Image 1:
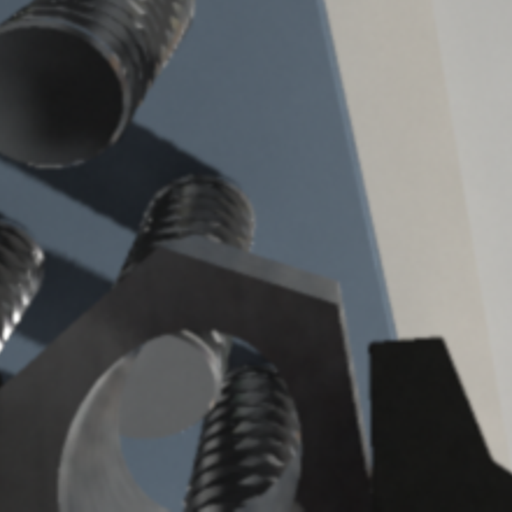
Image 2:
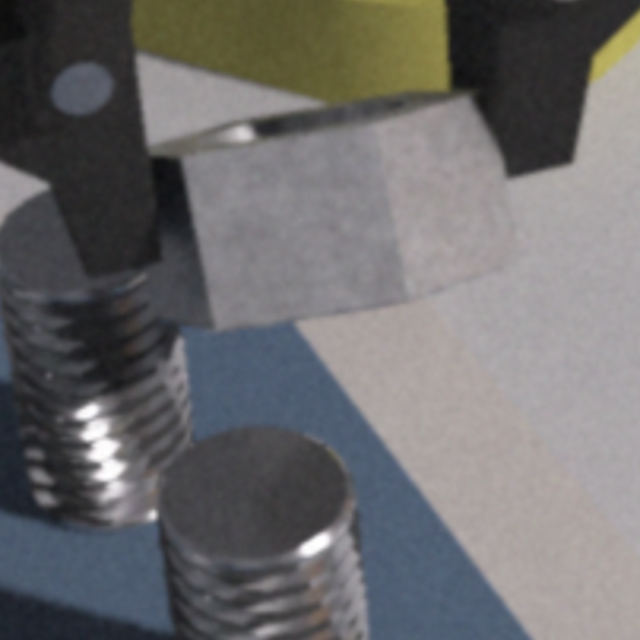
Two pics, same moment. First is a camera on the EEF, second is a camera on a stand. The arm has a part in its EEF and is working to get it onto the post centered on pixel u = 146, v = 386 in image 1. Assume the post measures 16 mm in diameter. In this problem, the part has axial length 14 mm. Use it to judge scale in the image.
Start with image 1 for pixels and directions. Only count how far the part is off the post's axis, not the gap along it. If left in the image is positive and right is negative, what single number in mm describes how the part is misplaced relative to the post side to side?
-7.0 mm

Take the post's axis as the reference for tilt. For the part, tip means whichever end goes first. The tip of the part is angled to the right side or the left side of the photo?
It is angled to the right side.

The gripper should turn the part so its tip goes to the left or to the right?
So the tip goes to the left.

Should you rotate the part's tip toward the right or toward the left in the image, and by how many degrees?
Toward the left, 8°

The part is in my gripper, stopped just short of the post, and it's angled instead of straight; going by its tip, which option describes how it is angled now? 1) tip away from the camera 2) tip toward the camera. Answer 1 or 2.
1

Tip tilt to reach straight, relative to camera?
33° toward the camera.

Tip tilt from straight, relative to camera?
33° away from the camera.

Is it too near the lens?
Yes
